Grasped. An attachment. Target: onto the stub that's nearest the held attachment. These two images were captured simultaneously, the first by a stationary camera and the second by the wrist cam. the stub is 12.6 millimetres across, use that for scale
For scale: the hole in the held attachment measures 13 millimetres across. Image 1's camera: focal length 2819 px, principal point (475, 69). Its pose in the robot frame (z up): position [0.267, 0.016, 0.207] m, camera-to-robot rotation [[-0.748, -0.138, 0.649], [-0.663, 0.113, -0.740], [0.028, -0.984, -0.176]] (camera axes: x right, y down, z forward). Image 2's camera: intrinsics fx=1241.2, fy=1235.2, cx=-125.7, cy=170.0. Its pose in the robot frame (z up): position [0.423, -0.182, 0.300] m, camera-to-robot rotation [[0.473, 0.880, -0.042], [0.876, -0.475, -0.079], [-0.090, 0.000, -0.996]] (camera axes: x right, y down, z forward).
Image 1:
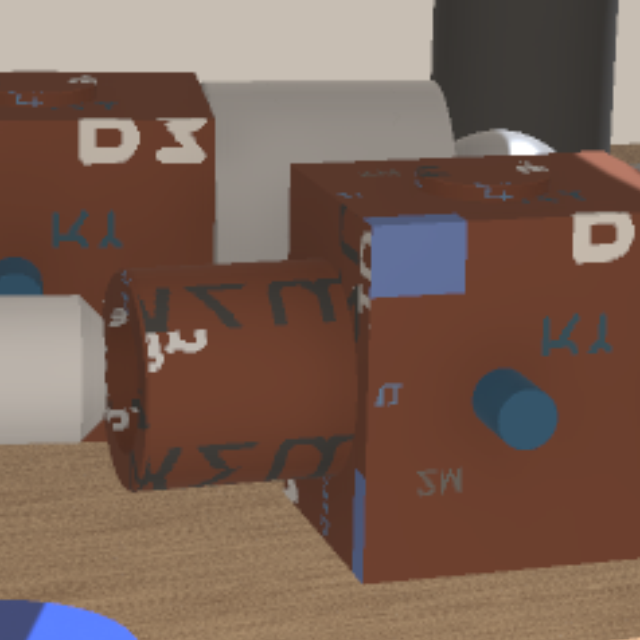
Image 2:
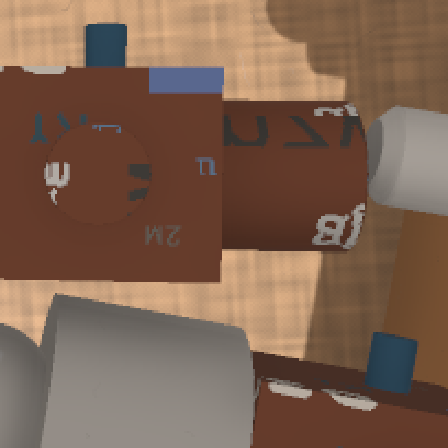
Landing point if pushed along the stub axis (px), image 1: (100, 380)
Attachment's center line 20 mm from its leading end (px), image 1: (342, 365)
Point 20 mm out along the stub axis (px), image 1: (334, 362)
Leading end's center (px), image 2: (346, 176)
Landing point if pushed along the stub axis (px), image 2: (361, 179)

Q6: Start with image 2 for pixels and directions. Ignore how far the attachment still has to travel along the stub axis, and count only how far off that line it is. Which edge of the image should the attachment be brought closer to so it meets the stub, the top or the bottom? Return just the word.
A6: top

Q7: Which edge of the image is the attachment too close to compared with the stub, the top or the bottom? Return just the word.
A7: bottom
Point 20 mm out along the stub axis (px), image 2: (211, 125)
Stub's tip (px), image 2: (371, 152)
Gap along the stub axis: 1.9 mm
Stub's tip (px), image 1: (102, 367)
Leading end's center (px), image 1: (122, 380)

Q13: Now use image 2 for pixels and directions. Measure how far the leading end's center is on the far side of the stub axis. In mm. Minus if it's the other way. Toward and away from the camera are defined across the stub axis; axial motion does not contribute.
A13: +2.0
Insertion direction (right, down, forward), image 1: [-0.98, 0.00, -0.18]

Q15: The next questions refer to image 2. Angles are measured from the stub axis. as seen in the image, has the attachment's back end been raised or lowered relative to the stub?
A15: it's been lowered.

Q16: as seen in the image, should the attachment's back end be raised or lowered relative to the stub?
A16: it should be raised.
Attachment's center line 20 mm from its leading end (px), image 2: (186, 174)
